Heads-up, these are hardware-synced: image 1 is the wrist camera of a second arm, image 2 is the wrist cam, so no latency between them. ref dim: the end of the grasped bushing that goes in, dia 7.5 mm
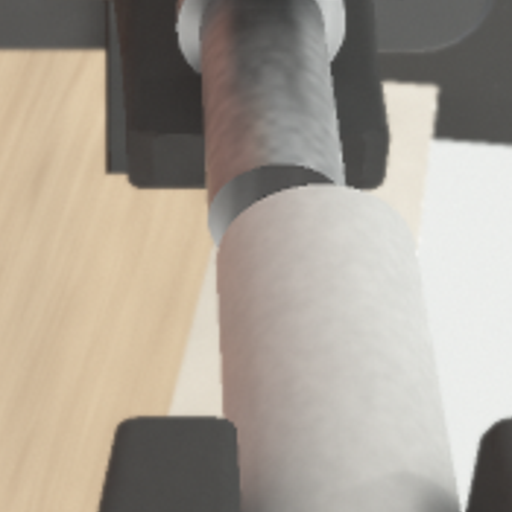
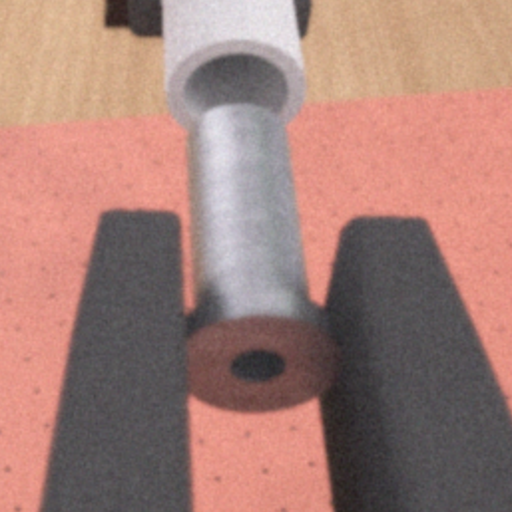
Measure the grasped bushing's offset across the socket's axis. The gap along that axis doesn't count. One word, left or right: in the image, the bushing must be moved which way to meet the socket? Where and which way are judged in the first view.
right

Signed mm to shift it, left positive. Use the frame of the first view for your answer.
-2 mm
